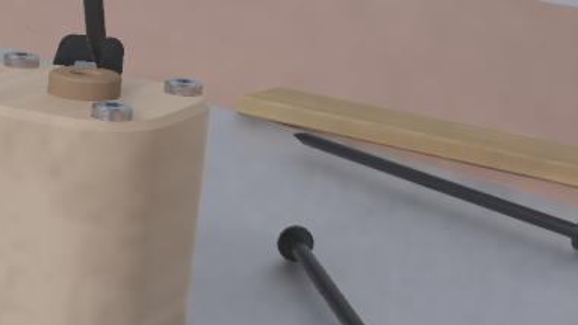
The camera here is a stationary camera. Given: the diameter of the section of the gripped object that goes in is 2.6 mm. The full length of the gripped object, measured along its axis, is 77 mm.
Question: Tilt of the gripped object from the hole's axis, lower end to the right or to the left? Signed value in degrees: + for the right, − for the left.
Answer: 9
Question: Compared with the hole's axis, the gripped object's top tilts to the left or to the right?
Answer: Left
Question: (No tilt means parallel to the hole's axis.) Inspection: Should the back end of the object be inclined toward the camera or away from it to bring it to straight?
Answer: The back end should be inclined 7° away from the camera.
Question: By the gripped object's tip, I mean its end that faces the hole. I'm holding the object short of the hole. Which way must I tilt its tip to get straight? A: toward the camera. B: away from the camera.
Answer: A
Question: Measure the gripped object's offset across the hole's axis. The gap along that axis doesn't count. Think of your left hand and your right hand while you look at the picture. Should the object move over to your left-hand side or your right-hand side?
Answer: It should move over to the left-hand side.
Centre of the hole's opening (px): x=85, y=72
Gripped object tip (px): x=98, y=68
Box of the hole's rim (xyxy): [72, 69, 99, 75]
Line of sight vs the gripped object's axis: 72°
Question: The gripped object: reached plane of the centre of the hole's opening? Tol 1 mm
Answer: Yes
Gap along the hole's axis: 0.2 mm
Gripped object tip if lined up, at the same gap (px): x=85, y=71
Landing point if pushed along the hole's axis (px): x=98, y=69
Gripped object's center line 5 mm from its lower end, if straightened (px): x=102, y=30
